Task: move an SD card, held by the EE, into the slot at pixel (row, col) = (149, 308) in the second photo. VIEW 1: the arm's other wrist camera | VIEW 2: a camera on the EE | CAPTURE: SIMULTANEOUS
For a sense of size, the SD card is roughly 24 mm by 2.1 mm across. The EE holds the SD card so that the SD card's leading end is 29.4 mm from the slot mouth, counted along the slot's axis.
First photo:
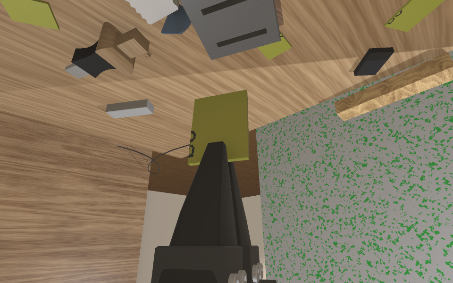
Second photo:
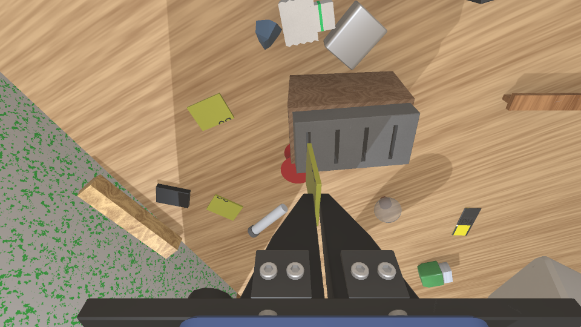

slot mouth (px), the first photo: (240, 38)
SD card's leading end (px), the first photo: (220, 95)
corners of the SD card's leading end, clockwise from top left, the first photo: (194, 98), (246, 89), (247, 92), (196, 101)
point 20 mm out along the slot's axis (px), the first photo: (241, 68)
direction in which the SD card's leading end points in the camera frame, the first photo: [0.02, -0.88, 0.48]
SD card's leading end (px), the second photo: (308, 163)
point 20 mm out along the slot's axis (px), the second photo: (313, 168)
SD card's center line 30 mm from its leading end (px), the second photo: (316, 203)
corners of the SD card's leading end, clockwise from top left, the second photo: (306, 143), (311, 142), (309, 181), (305, 181)
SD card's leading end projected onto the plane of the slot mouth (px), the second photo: (302, 134)
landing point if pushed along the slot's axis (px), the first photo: (222, 50)
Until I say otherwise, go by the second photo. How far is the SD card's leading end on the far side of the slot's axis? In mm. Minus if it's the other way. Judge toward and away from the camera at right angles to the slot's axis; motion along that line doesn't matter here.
-11.3
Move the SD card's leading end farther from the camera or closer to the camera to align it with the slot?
farther
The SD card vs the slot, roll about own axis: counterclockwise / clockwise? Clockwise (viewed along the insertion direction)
clockwise
